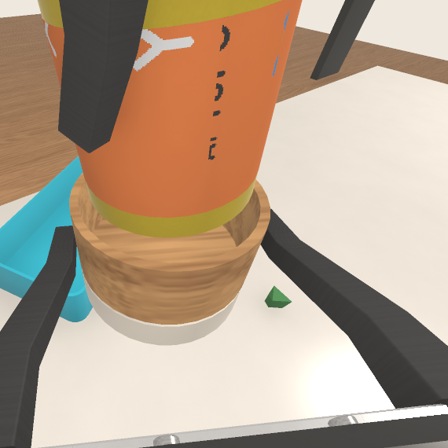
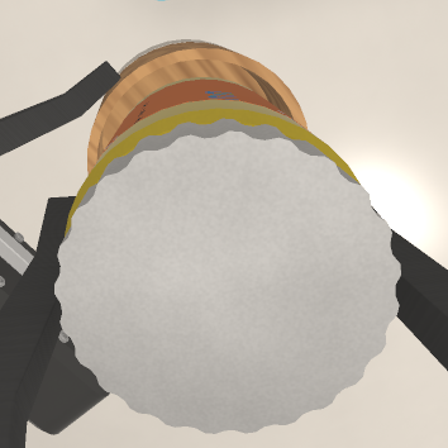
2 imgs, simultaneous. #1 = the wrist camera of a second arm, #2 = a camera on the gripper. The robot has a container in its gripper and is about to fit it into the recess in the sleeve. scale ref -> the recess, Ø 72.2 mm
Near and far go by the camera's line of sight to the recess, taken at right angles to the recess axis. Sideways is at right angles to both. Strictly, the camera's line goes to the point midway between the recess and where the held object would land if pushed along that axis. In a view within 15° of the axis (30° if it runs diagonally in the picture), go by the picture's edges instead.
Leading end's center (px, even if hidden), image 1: (167, 181)
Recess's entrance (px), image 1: (166, 193)
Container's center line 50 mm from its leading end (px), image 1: (165, 36)
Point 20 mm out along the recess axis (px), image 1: (170, 149)
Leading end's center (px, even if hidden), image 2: (199, 169)
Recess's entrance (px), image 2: (197, 163)
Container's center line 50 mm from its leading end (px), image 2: (208, 222)
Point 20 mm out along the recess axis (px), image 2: (205, 182)
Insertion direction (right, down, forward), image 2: [0.01, -0.36, 0.93]
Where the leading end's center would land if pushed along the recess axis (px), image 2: (197, 163)
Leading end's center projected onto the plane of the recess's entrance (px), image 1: (166, 193)
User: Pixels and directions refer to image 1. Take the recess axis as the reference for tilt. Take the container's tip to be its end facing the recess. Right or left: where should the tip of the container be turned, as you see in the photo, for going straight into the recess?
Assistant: left
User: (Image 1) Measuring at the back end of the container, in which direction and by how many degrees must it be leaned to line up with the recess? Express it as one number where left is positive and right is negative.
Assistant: -4.6°
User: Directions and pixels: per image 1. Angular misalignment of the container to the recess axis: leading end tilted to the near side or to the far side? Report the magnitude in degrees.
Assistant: Far side, 3.1°
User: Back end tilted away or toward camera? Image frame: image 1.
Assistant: toward
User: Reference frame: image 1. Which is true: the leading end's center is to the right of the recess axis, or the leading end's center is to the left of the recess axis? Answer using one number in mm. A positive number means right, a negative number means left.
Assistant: 0
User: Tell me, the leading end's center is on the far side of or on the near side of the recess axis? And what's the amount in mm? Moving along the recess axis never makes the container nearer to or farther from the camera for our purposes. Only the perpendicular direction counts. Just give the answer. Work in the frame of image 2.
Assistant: 0 mm
